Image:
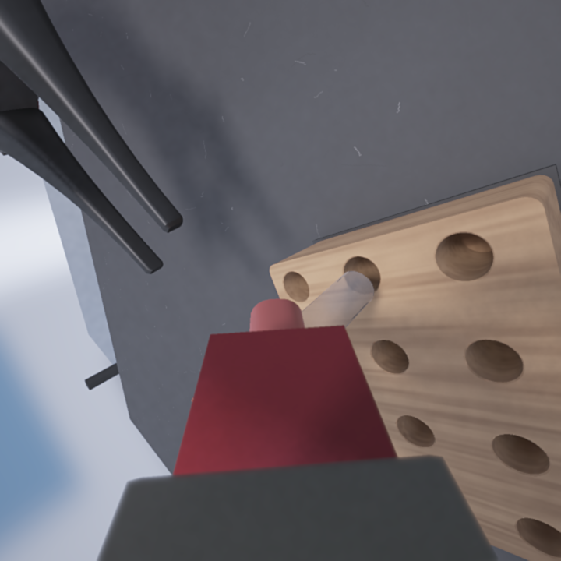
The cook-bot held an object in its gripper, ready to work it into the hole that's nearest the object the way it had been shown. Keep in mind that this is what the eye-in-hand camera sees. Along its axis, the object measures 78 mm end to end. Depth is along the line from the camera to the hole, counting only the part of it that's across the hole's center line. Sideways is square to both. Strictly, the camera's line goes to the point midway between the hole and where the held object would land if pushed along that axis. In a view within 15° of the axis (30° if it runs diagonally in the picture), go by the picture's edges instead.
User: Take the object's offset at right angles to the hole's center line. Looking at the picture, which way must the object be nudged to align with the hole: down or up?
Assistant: Up

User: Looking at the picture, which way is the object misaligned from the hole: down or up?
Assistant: Down

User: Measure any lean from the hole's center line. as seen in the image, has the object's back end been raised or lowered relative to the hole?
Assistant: it's been lowered.

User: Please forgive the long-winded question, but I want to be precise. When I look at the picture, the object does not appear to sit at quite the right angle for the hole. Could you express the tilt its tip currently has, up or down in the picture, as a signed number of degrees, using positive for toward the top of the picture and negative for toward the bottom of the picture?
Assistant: +4°

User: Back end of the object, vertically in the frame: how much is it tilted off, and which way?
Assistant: 4°, down

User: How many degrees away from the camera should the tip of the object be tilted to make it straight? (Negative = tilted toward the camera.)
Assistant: 8°
